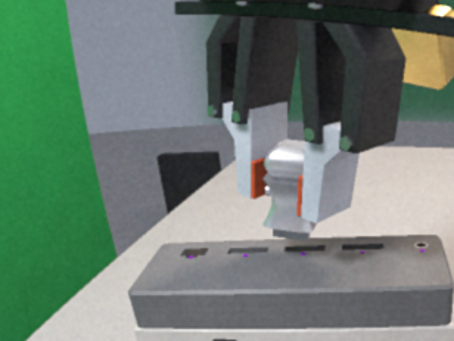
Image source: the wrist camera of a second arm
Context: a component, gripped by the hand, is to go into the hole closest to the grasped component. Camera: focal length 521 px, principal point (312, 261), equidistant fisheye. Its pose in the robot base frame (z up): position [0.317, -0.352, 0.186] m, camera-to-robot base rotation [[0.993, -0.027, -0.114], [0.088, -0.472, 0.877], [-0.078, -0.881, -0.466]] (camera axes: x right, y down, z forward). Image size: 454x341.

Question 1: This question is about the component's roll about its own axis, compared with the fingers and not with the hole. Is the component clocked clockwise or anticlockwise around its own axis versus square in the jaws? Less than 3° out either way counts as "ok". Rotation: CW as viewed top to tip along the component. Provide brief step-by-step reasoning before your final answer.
Across its tip, its midline runs from (274, 235) to (308, 239)
Square in the fingers, that would run from (278, 232) to (304, 243)
So it's rolled about 27° anticlockwise
Answer: anticlockwise

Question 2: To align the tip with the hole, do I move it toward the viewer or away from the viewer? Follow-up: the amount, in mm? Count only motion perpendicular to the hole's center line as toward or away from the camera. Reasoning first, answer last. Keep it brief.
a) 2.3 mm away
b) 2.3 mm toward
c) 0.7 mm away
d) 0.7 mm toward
Tip at (291, 237), hole at (304, 248)
Gap along the axis ≈ 7.0 mm
Pushed straight in, it lands at (292, 252)
Its miss has a component of 2.4 px toward the viewer
Scale that way ≈ 1.03 px/mm
Offset = 2.4 / 1.03 = 2.3 mm
Answer: a

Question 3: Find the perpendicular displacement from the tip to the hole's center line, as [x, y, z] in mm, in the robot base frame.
[4.8, 3.1, 0.0]

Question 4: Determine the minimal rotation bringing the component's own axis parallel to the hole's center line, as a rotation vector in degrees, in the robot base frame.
[-1, -7, 0]

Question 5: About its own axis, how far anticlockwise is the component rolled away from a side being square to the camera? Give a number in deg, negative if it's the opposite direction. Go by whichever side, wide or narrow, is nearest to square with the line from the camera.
-13

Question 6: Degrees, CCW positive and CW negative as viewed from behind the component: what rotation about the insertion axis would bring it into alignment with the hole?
7°

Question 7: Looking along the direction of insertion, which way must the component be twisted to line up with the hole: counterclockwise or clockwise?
counterclockwise

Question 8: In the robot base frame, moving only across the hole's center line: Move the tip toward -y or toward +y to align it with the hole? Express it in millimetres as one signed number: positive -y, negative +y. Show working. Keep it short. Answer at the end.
Move to the right ≈ 5.3 mm, along [0.99, 0.16, 0.00]
Move away from the viewer ≈ 2.3 mm, along [-0.16, 0.99, 0.00]
y: 5.3 × 0.16 + 2.3 × 0.99 = 3.1 mm
Answer: -3.1

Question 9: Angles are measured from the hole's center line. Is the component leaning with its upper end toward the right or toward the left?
Its upper end is leaning toward the right.

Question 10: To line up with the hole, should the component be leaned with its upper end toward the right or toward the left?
Its upper end should be leaned toward the left.

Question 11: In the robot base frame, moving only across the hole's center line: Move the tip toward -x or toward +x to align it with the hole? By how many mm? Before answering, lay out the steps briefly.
Move to the right ≈ 5.3 mm, along [0.99, 0.16, 0.00]
Move away from the viewer ≈ 2.3 mm, along [-0.16, 0.99, 0.00]
x: 5.3 × 0.99 + 2.3 × -0.16 = 4.9 mm
Answer: +x, 4.9 mm

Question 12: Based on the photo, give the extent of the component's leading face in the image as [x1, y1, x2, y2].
[273, 233, 309, 241]

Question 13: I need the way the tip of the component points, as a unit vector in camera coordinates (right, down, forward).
[-0.05, 0.87, 0.49]

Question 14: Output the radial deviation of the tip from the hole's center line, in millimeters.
5.7 mm
